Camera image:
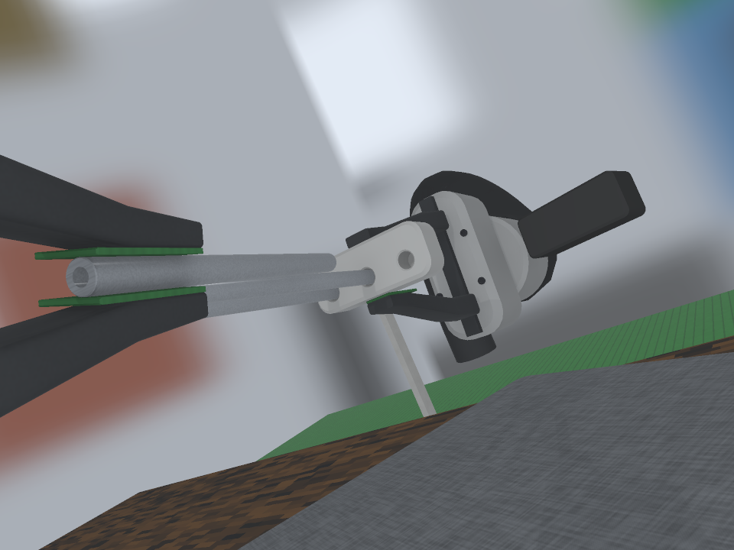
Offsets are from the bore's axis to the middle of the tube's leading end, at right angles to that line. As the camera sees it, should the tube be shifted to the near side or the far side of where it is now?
the near side

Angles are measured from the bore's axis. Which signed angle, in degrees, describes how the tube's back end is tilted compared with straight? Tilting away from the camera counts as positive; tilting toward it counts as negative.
-15°

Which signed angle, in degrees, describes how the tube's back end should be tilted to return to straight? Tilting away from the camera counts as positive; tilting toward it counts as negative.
+15°

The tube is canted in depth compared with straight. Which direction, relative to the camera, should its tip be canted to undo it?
Toward the camera
